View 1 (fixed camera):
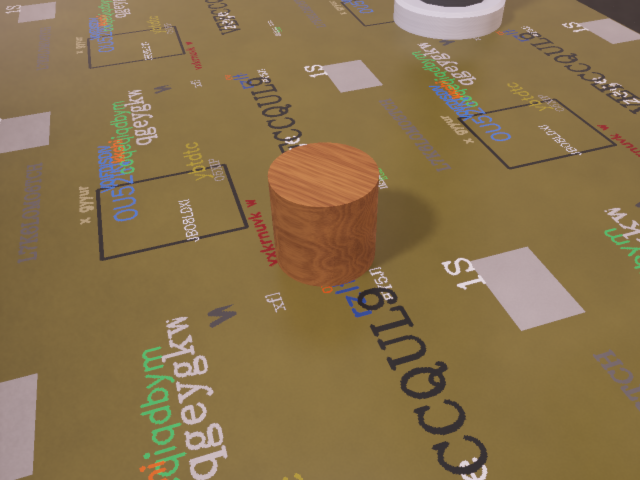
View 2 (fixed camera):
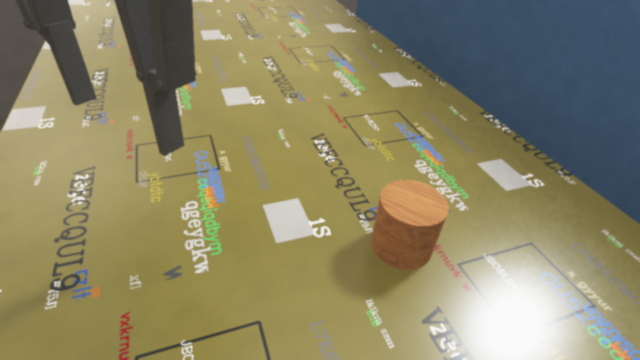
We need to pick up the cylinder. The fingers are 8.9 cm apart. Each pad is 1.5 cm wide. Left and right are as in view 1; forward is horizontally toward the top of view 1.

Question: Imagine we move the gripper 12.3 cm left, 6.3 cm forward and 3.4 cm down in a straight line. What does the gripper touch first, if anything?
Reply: Nothing
